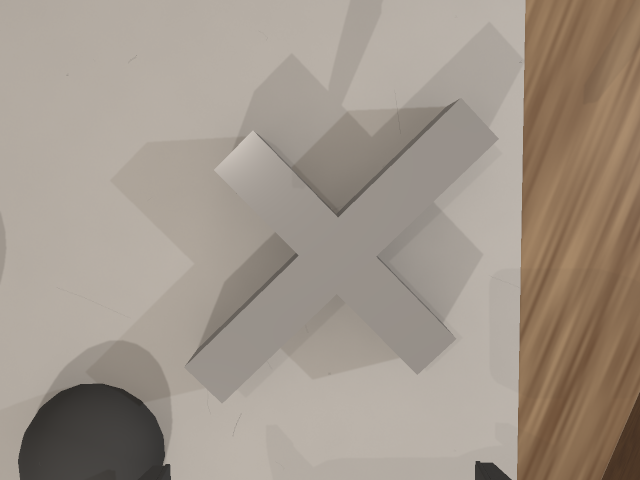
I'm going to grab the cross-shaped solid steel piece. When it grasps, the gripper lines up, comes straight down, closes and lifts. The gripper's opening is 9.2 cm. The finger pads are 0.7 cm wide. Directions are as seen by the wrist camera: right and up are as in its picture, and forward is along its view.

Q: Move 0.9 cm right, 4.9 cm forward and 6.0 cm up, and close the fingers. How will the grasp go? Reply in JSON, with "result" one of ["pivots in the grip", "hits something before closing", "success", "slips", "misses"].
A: {"result": "misses"}

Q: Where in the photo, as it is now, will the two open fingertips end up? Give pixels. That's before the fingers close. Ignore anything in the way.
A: [229, 267] and [459, 265]

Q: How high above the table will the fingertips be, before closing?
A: 2.8 cm

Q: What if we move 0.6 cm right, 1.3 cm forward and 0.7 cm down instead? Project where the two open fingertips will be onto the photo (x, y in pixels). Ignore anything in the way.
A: [199, 475] and [480, 473]

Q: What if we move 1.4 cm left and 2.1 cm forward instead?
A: [149, 446] and [416, 443]

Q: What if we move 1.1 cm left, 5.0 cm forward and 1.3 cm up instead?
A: [179, 383] and [409, 381]
